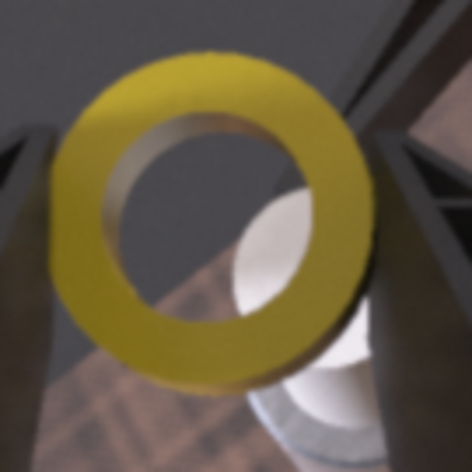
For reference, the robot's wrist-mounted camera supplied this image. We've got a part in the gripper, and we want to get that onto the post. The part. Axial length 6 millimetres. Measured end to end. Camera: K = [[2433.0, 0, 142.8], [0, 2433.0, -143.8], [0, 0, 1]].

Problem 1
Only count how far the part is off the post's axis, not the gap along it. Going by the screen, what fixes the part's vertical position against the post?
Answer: Bring it lower

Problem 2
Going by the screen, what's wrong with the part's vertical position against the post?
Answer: It's high

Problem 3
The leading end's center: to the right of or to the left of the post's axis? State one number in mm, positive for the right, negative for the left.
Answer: -6

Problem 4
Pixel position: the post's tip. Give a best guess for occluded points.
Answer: (322, 276)

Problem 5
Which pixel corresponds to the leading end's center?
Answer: (219, 232)

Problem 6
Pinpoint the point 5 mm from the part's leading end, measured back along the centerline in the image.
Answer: (208, 218)

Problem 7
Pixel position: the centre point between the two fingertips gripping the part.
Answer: (212, 232)

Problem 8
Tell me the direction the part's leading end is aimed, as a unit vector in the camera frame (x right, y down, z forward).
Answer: [0.18, 0.33, 0.93]

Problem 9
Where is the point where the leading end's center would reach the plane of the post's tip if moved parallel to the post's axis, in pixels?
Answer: (235, 261)
